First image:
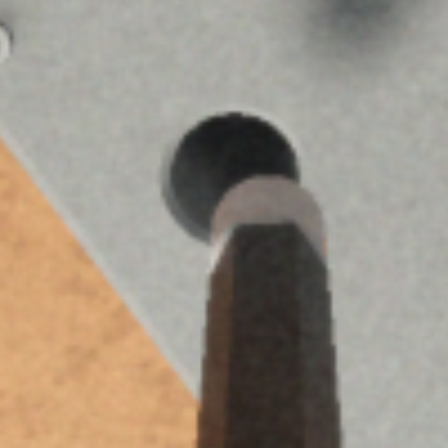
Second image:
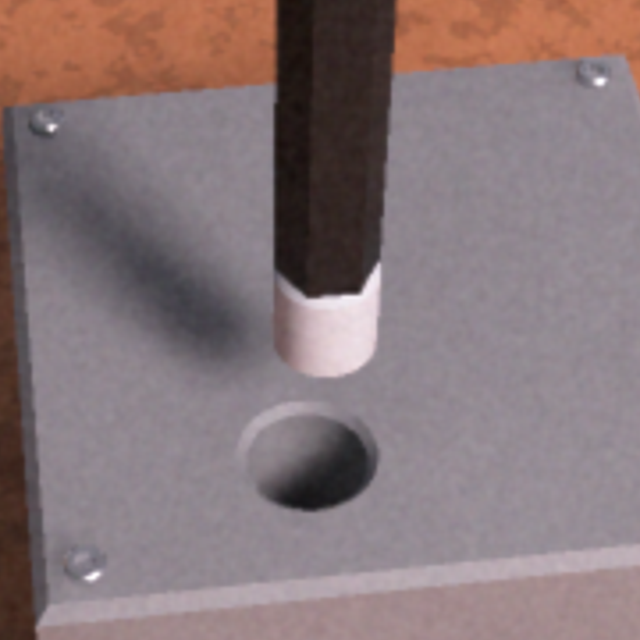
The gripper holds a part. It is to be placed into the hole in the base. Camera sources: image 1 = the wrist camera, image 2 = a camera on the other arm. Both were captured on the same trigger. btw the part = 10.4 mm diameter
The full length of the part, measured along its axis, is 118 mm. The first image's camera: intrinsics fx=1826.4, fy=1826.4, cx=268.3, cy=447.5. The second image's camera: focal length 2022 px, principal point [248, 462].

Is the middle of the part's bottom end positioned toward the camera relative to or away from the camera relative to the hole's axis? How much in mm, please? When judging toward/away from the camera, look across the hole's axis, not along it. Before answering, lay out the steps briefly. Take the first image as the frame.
The first image: leading end at [268, 226], hole at [234, 178]
The second image: leading end at [324, 344], hole at [307, 454]
Let g be the gap along the axis, d the offset away from the first image's camera, and s the offset to the right in the first image
s ≈ 3.4 mm
In the first image it looks 4.2 mm out along the axis: 0.31 g + 0.95 d - 0.03 s = 4.2
In the second image it looks 11.2 mm out along the axis: 0.63 g - 0.34 d + 0.7 s = 11.2
Solving: g = 14.0 mm, d = 0.0 mm
Final answer: 0.0 mm
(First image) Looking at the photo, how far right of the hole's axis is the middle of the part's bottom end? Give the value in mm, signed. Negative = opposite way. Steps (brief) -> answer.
Leading end at [268, 226], hole at [234, 178]
Gap along the axis ≈ 14.0 mm
Pushed straight in, it lands at [268, 178]
Its miss has a component of 34.0 px right
Scale that way ≈ 10.02 px/mm
Offset = 34.0 / 10.02 = 3.4 mm
Final answer: +3.4
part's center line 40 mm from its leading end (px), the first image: [268, 412]
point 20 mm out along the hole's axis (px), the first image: [231, 249]
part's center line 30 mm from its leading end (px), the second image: [332, 120]
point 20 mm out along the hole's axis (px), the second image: [311, 326]
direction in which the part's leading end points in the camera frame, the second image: [0.01, 0.62, 0.78]
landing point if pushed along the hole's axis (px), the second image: [321, 432]
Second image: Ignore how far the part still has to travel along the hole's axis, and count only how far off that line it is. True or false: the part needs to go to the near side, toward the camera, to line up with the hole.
True
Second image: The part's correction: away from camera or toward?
Toward the camera.
